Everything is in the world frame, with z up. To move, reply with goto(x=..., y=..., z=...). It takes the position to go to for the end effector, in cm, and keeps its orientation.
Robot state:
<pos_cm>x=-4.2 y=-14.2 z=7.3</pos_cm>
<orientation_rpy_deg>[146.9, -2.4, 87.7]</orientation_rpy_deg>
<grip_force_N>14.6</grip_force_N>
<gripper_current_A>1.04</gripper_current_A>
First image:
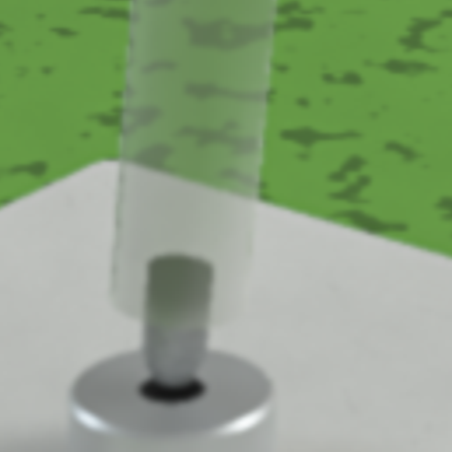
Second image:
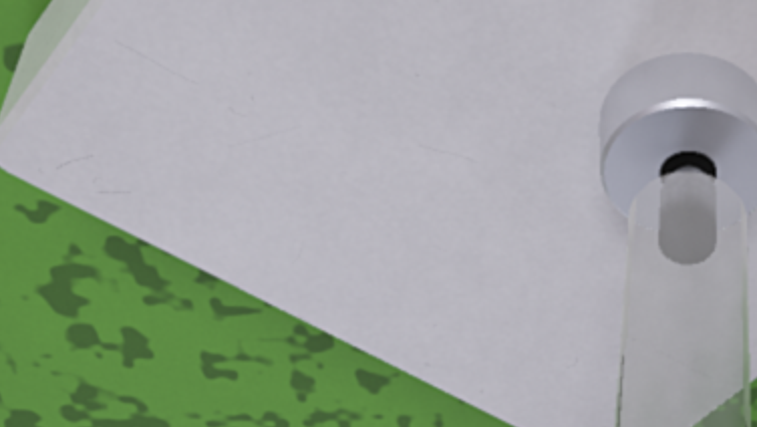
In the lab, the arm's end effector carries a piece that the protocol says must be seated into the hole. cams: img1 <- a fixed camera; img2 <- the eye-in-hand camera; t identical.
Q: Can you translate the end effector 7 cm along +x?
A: goto(x=2.8, y=-14.2, z=7.3)
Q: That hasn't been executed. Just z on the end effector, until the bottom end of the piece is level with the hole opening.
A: goto(x=-4.2, y=-14.2, z=7.2)
